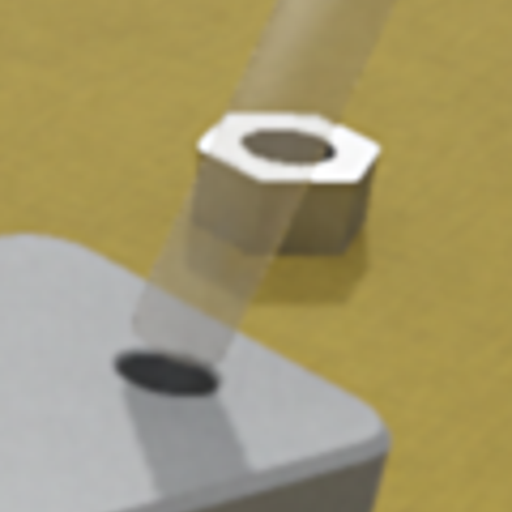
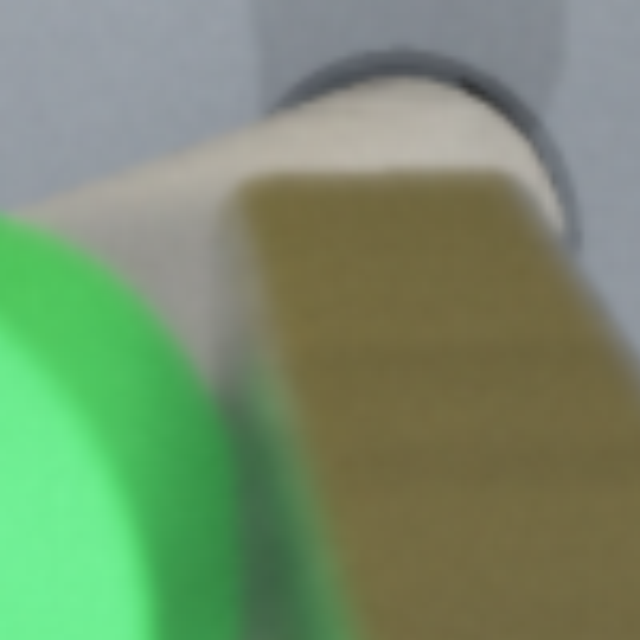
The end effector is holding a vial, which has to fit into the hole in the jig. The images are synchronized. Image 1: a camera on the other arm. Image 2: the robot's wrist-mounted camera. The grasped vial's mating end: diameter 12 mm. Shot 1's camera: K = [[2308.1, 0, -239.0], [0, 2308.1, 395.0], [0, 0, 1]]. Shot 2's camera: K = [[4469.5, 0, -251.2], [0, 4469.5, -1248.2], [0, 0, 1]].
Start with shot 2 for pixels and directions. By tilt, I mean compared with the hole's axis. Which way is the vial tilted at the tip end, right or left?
Right
